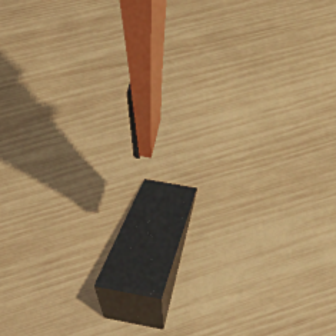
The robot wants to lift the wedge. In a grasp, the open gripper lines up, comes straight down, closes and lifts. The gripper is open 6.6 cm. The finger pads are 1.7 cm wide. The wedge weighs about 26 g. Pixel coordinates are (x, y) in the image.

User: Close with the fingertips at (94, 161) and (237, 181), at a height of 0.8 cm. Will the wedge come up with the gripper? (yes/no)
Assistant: no
